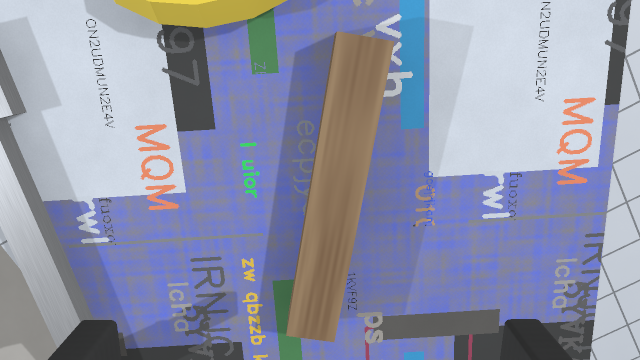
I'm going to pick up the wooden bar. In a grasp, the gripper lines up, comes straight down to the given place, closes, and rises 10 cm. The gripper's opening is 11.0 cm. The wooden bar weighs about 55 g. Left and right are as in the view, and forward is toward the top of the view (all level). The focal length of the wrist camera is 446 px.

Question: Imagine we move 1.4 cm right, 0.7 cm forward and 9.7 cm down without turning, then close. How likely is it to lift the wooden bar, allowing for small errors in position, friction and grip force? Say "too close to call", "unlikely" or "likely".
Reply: too close to call

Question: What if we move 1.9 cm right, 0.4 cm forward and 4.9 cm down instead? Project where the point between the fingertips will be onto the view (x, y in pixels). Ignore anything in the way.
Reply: (360, 254)

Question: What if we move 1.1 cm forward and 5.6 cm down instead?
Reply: (312, 232)

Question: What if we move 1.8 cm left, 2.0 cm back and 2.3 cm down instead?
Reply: (260, 350)

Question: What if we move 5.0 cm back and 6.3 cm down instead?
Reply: (312, 352)

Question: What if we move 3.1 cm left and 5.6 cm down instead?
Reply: (236, 258)

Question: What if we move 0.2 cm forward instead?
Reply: (312, 335)
